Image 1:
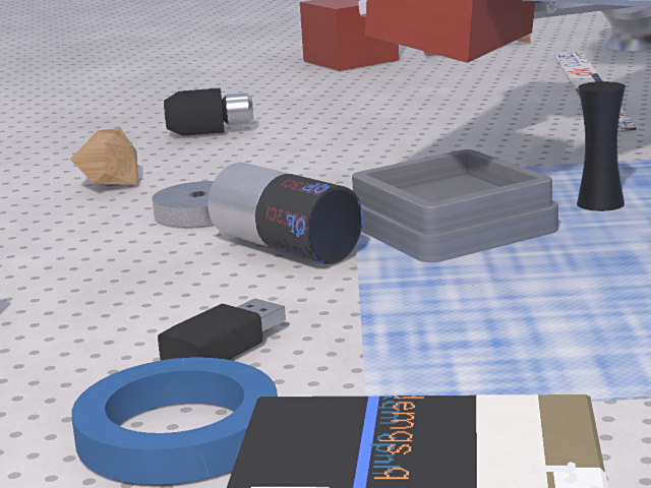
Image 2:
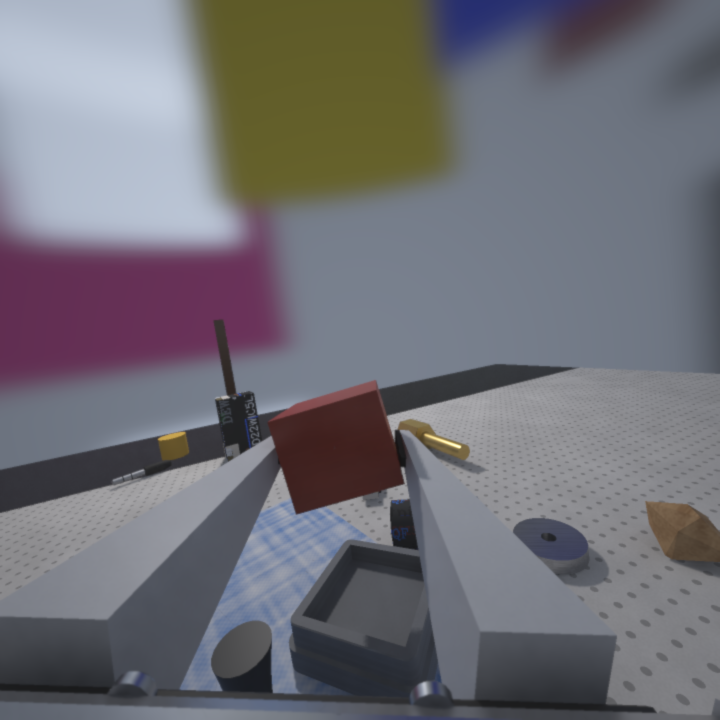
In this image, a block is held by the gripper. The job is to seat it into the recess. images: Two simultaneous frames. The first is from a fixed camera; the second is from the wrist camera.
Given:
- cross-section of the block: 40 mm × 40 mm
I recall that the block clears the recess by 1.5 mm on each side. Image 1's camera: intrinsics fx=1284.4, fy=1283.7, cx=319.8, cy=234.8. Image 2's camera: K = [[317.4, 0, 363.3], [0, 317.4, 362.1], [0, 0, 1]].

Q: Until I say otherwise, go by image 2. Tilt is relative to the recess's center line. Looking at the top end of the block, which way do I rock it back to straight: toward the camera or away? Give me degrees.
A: Toward the camera, 5°

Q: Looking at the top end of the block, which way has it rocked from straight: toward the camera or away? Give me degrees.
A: Away from the camera, 5°

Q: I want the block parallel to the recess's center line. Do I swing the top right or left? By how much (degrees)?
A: 9° right

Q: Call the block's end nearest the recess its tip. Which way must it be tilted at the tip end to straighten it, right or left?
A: left

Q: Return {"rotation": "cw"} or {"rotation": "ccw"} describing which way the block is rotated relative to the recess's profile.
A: {"rotation": "ccw"}

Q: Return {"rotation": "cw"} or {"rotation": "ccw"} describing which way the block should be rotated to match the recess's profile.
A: {"rotation": "cw"}
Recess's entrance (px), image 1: (449, 176)
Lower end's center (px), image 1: (449, 34)
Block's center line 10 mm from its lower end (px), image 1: (451, 5)
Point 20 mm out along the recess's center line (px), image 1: (448, 119)
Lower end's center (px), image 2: (353, 477)
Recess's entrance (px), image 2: (372, 585)
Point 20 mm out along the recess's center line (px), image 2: (365, 541)
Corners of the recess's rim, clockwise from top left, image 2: (350, 544), (432, 558), (405, 646), (301, 615)
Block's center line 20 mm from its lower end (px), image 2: (339, 431)
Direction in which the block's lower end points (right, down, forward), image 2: [0.29, 0.96, 0.02]
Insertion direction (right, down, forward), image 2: [0.14, 0.99, 0.09]
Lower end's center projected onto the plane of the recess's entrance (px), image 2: (369, 586)
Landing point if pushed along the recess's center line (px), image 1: (453, 175)
